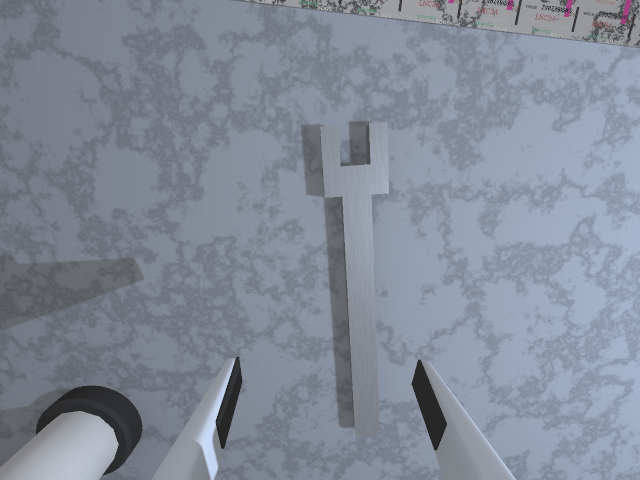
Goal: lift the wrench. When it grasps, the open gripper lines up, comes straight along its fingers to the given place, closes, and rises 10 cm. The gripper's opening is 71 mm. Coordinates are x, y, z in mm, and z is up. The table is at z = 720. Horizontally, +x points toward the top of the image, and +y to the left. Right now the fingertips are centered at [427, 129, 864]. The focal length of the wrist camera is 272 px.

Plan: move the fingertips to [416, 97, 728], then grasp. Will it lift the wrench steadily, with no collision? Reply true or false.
true
